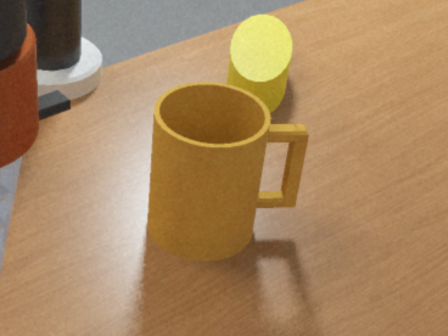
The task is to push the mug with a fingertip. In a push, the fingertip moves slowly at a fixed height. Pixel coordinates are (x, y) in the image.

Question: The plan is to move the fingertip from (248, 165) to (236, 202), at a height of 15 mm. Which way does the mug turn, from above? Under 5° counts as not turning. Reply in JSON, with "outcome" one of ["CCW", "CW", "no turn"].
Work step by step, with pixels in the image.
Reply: In the image, it goes mostly down.
The center of mass is at (214, 178). Projected to the push's height, it's at (210, 208).
The push's line passes right of the center of mass.
Pushing down, right of the center of mass, turns it clockwise.
Answer: {"outcome": "CW"}
